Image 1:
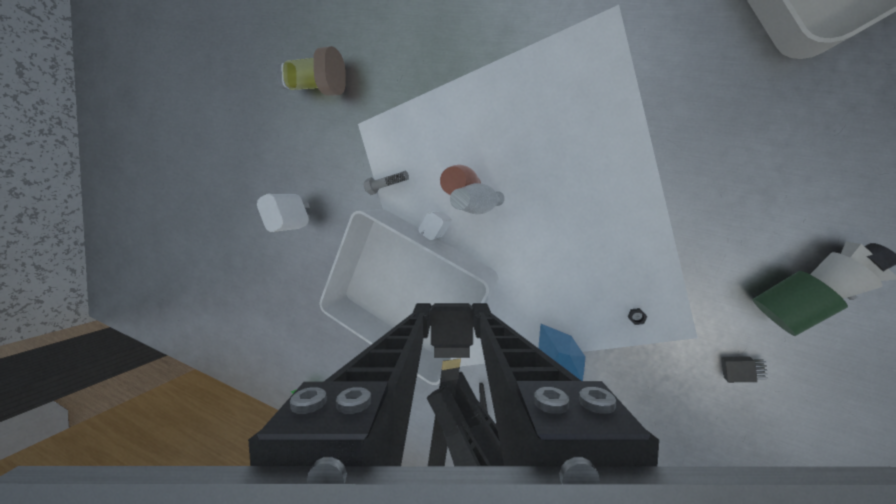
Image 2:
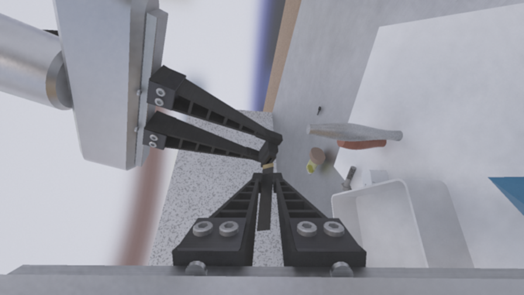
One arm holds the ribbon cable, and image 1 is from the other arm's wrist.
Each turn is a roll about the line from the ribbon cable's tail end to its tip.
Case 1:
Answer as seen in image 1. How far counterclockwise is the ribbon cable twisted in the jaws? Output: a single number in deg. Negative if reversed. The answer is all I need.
-27
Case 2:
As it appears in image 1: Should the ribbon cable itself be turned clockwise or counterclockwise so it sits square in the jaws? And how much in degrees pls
counterclockwise, 27°
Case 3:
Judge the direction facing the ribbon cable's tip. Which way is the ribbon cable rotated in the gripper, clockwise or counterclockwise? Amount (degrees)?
clockwise, 27°
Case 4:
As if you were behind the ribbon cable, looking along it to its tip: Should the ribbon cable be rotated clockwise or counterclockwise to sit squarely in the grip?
clockwise
